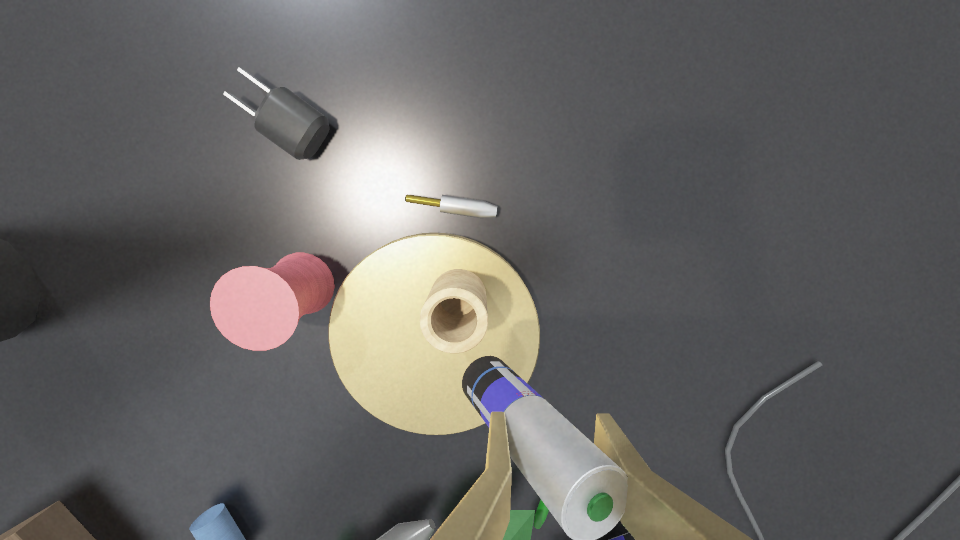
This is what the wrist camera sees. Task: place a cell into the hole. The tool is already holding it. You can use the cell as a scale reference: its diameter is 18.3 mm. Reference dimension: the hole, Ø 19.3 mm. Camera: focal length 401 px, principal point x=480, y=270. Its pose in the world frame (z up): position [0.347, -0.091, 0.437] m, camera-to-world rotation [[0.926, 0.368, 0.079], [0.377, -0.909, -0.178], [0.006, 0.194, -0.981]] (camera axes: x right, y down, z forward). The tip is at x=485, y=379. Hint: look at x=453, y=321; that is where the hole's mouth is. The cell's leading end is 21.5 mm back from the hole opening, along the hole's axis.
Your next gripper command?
Swing the cell's back end 21° left, pivoting on its tip. Move the cell 13 mm left and 14 mm toward the camera. Then push it straight in.

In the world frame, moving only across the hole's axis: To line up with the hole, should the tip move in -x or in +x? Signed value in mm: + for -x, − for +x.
+17

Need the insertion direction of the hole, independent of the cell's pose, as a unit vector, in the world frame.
[0.00, 0.00, -1.00]

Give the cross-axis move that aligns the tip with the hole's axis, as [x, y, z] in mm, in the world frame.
[-17.1, 9.0, 0.0]

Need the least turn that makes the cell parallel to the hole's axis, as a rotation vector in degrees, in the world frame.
[8, -19, 0]

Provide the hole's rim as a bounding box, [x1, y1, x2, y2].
[430, 299, 477, 343]

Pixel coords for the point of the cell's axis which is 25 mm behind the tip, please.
x=515, y=413

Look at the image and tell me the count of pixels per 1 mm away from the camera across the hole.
2.3

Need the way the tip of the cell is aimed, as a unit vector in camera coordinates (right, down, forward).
[-0.37, -0.17, 0.91]

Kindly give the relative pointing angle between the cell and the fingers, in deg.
21

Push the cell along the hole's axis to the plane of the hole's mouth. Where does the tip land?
x=484, y=355

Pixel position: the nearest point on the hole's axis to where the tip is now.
x=450, y=340

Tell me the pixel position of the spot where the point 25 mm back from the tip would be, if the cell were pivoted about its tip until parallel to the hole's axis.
x=486, y=417
